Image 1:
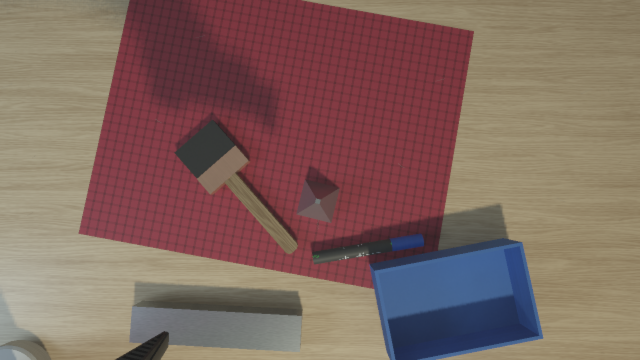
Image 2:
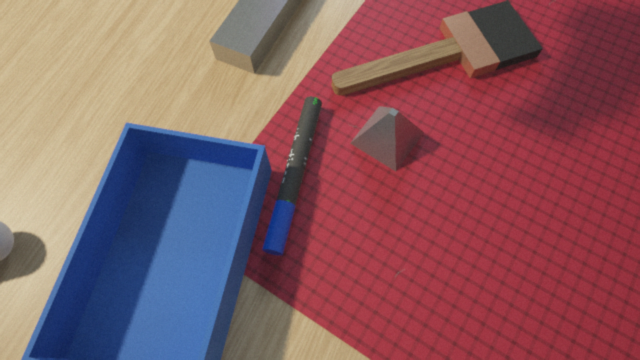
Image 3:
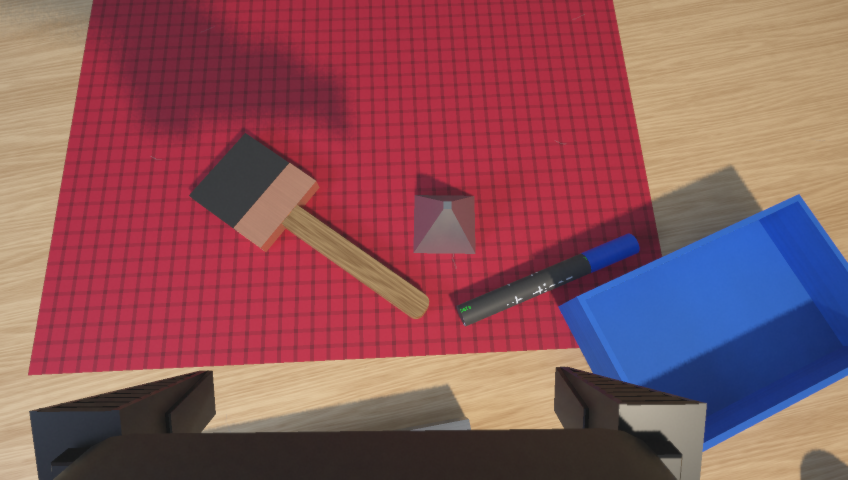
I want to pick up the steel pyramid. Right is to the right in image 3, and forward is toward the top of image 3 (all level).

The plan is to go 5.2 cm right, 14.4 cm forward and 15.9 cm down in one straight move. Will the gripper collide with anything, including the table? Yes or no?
No
